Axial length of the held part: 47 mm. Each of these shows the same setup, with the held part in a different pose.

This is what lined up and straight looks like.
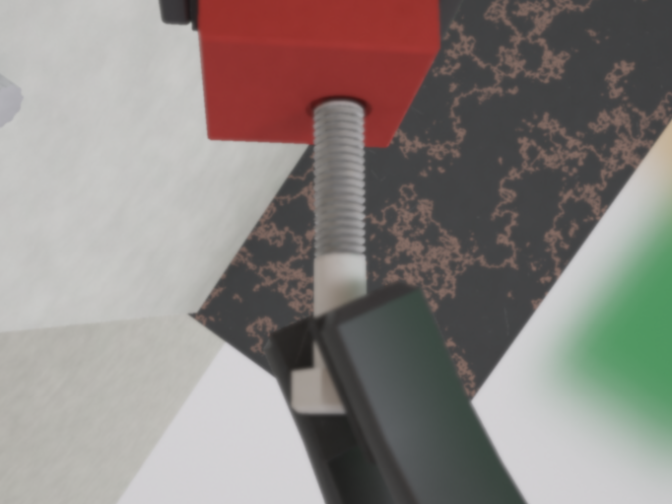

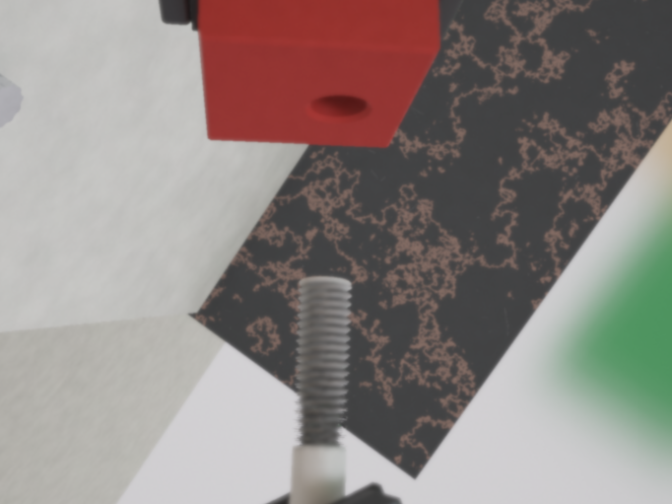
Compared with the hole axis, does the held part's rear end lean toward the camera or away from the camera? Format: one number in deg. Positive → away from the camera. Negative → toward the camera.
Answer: -0.9

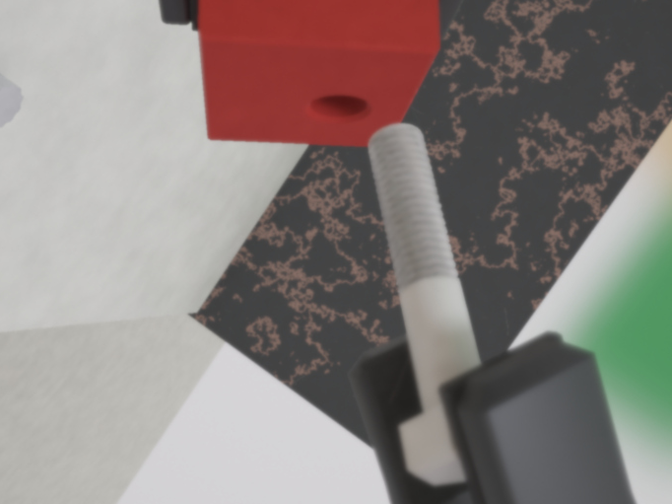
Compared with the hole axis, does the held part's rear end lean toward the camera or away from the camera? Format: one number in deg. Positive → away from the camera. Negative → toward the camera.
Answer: -16.2

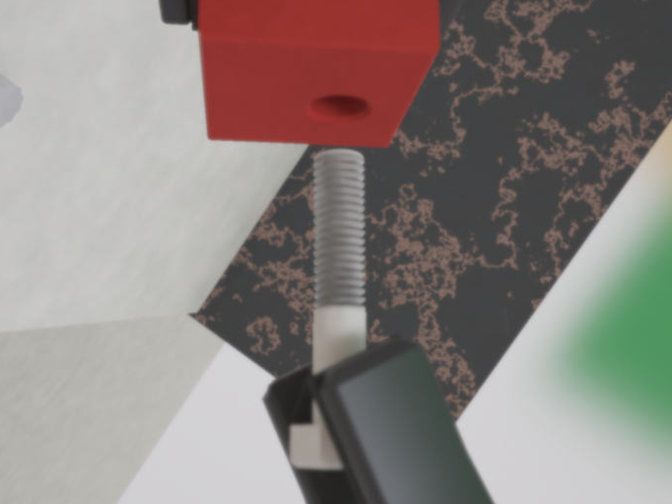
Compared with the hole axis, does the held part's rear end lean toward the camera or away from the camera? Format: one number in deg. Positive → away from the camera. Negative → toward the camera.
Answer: 0.4

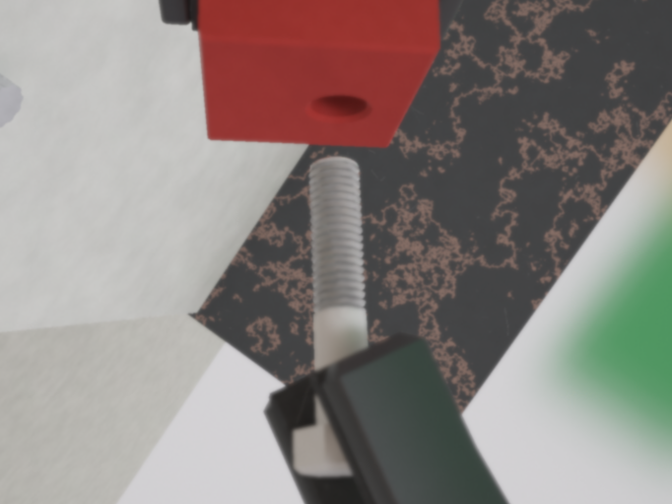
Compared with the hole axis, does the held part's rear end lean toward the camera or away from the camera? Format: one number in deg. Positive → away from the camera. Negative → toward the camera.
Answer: -6.7

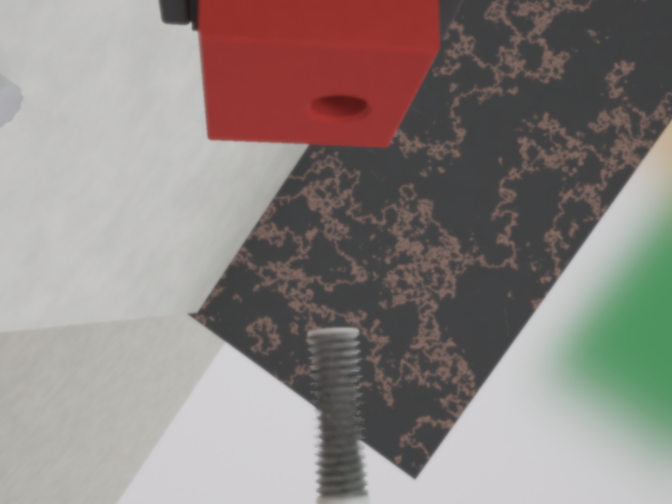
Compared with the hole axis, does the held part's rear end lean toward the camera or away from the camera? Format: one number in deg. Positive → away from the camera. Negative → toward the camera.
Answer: 2.1

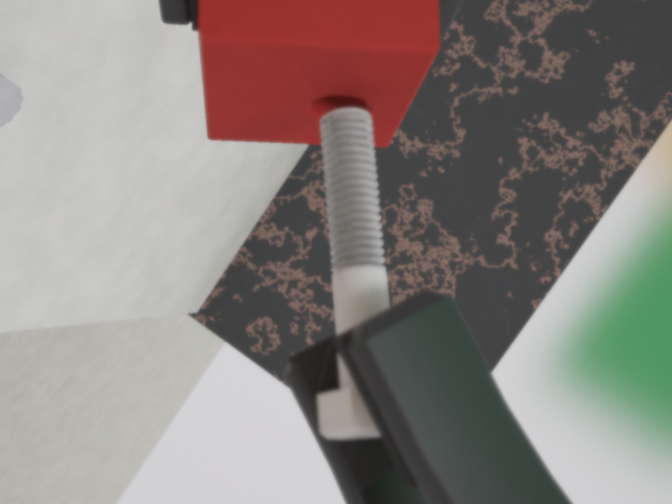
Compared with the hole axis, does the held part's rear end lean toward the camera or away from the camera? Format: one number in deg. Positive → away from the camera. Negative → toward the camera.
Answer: -2.6

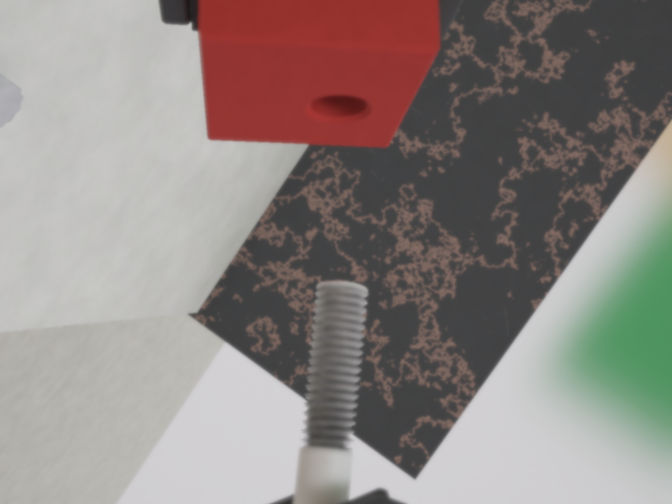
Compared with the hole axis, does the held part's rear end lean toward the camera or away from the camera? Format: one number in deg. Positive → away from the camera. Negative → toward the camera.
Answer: -3.5
